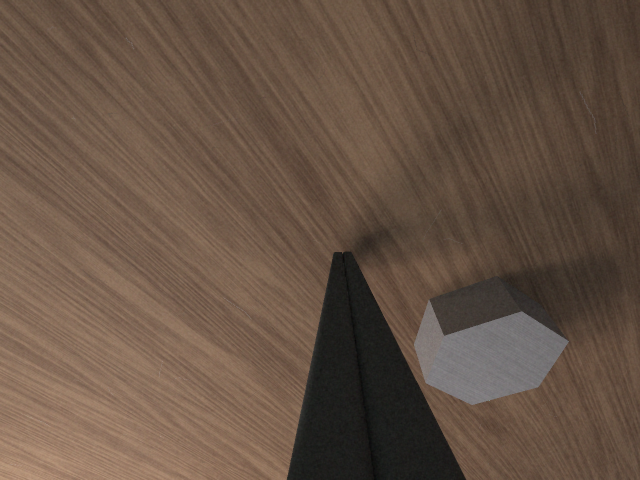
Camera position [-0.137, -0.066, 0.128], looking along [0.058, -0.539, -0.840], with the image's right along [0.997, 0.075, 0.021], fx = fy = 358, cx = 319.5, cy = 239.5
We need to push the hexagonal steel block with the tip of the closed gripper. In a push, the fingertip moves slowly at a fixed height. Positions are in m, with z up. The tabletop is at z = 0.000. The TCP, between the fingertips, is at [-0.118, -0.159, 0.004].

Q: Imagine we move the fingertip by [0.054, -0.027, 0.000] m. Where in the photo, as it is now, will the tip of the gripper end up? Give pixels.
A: [448, 316]

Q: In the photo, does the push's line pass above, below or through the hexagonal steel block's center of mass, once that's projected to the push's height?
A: Through it

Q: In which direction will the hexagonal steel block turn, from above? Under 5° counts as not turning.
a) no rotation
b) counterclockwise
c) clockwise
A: a

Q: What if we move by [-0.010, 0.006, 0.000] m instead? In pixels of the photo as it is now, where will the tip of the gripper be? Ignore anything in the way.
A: [320, 253]
